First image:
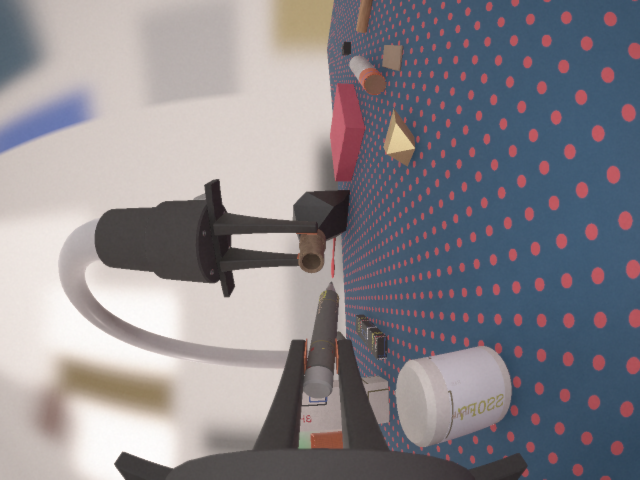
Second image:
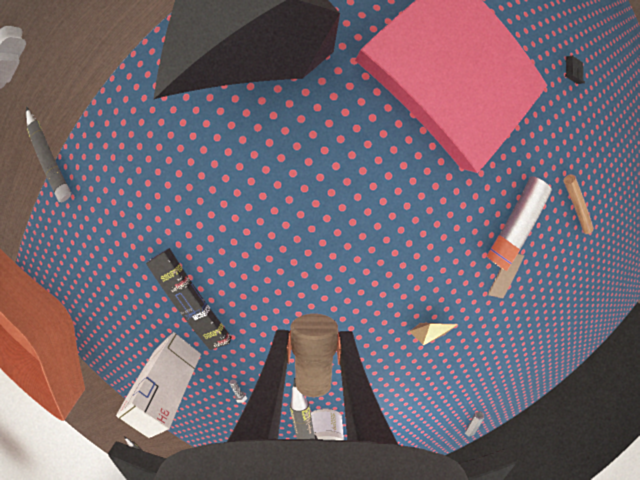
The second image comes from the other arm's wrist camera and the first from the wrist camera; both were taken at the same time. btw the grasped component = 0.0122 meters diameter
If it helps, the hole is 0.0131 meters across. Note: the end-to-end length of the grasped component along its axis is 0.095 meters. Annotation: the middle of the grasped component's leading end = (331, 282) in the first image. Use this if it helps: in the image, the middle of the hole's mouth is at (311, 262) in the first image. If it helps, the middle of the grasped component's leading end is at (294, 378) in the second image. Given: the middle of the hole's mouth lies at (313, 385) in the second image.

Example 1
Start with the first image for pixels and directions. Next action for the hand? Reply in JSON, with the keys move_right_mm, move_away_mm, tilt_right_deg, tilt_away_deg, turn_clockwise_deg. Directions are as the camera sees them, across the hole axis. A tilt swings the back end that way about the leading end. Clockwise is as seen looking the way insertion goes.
{"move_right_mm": -13.9, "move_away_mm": -10.6, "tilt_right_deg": 5, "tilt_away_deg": 6, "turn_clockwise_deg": 0}

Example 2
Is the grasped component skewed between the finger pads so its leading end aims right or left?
right
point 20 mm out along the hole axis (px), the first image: (310, 278)
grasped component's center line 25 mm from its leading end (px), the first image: (329, 301)
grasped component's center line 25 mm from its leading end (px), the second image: (300, 408)
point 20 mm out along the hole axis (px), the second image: (313, 409)
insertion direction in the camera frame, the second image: [0.02, -0.97, -0.26]
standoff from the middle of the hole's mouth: 8.7 mm
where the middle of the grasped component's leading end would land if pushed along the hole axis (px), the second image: (294, 367)
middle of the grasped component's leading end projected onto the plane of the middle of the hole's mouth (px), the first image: (331, 275)

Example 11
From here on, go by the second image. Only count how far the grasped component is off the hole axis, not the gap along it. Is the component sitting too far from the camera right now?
Yes
